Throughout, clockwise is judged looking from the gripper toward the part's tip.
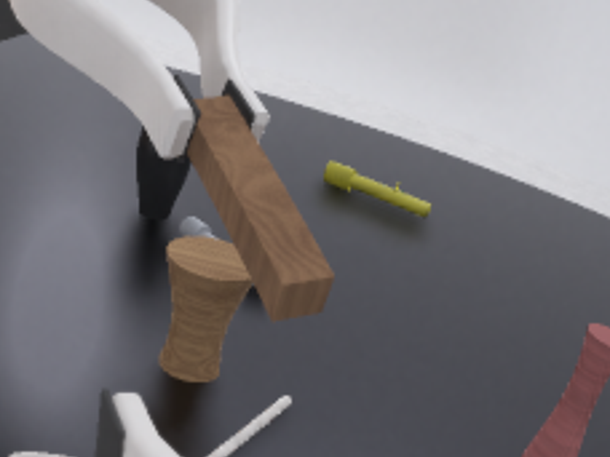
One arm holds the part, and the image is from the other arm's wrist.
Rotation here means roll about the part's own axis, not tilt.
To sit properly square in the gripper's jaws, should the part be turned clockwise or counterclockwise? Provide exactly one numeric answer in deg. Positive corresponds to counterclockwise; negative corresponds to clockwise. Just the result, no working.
+12
